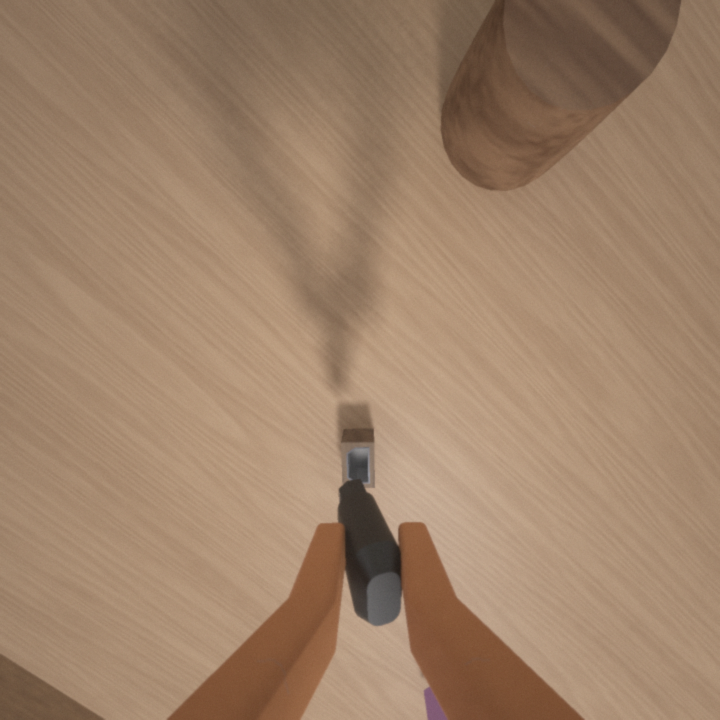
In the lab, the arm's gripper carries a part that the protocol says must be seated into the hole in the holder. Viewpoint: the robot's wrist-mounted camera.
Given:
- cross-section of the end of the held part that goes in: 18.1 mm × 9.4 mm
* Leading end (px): (350, 501)
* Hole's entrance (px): (358, 465)
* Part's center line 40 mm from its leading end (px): (378, 582)
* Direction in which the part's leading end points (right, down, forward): [-0.26, -0.06, 0.96]
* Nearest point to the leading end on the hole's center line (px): (355, 502)
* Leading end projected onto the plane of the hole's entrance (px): (353, 464)

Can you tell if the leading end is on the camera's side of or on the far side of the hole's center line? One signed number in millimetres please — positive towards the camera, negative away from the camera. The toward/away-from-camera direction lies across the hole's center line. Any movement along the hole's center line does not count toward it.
0.5

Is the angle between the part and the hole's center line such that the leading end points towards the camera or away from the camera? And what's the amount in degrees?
Away, 8°

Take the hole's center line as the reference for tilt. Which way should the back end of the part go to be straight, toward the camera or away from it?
Away from the camera, by 8°.

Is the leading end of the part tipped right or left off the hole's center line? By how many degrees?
Left, 15°

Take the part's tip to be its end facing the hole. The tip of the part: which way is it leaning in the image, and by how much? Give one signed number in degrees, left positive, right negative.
15°
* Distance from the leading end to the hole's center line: 2.5 mm
